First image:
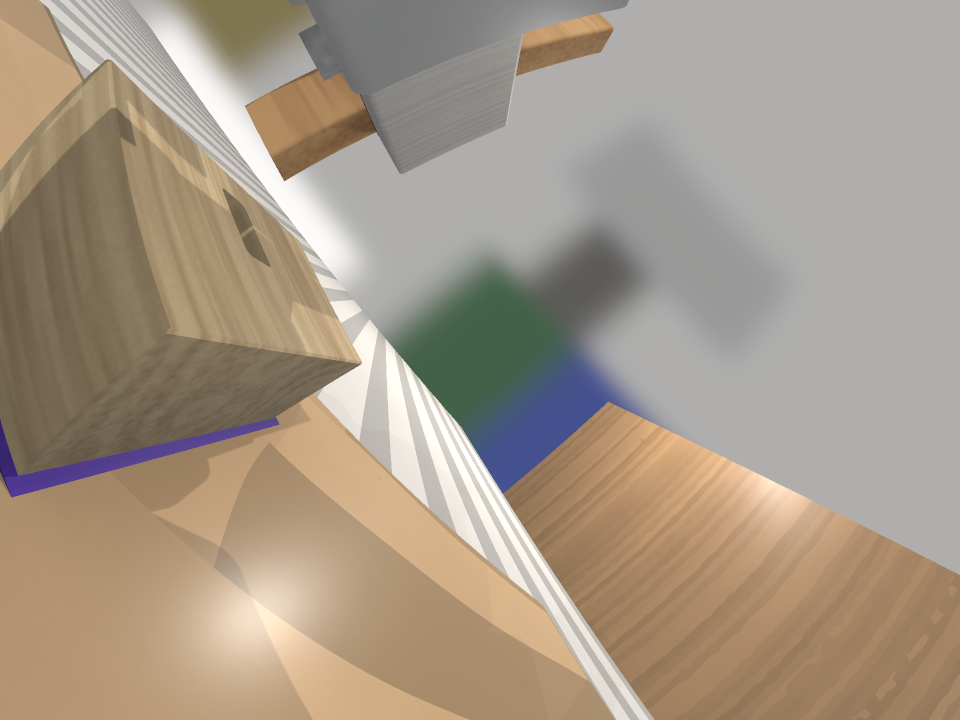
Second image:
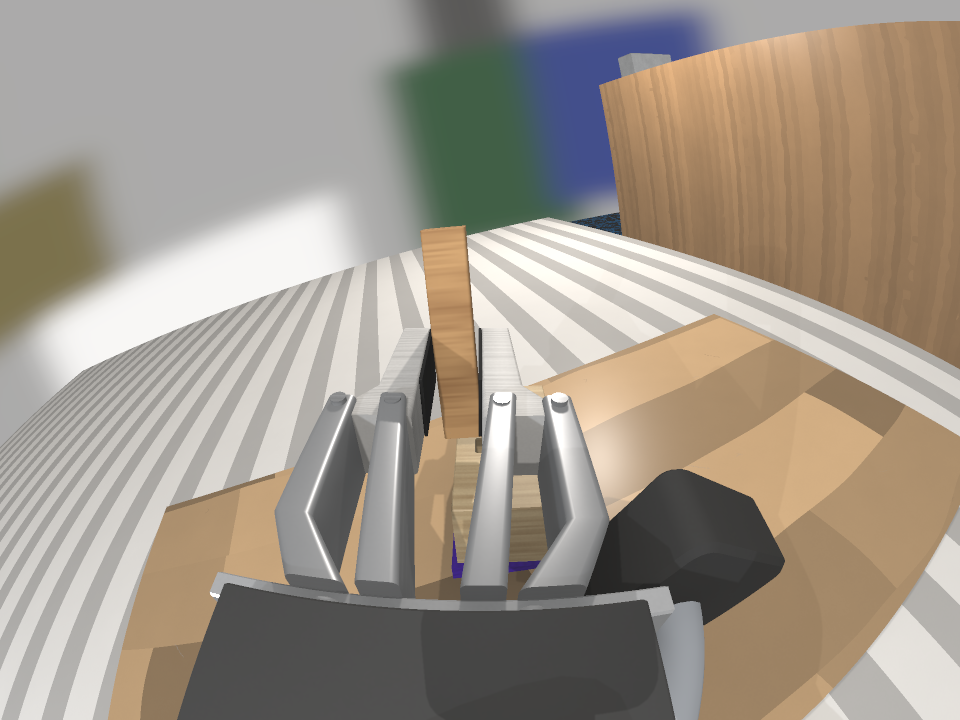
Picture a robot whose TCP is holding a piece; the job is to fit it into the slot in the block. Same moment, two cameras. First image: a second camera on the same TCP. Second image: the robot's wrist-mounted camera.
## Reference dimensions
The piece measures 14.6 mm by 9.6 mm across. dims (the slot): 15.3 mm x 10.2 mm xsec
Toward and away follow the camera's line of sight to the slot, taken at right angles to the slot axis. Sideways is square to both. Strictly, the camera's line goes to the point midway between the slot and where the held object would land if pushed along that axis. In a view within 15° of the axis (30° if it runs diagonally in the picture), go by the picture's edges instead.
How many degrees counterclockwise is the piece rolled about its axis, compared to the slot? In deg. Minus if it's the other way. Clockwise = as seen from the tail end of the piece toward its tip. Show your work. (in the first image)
Across its tip, its midline runs from (251, 118) to (278, 170)
Matched to the slot, that would run from (251, 118) to (278, 170)
So it's rolled about 0°
So: 0
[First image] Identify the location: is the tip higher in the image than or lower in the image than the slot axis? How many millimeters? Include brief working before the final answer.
Tip at (263, 143), slot at (246, 227)
Gap along the axis ≈ 10.0 mm
Pushed straight in, it lands at (218, 173)
Its miss has a component of 60.7 px up in the image
Scale that way ≈ 5.23 px/mm
Offset = 60.7 / 5.23 = 11.6 mm
So: 11.6 mm higher
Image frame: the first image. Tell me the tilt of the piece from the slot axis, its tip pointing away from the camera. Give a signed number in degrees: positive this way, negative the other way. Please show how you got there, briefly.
Tip at (263, 143)
50 mm back along its center line: (494, 44)
If it were straight, that would be at (503, 34)
The difference has a component of 10.8 px away from the camera
At about 2.14 px/mm, that's 10.8 / 2.14 = 5.0 mm
Its tail end leans asin(5.0 / 50) = 6° that way, so its tip points towards the camera
So: -6
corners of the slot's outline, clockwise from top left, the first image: (220, 185), (244, 206), (272, 268), (248, 253)
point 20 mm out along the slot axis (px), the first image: (341, 169)
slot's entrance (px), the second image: (493, 444)
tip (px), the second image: (464, 431)
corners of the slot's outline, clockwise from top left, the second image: (475, 437), (511, 436), (513, 451), (474, 453)
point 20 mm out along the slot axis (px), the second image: (492, 403)
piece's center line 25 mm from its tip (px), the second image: (457, 372)
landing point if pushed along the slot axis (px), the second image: (465, 451)
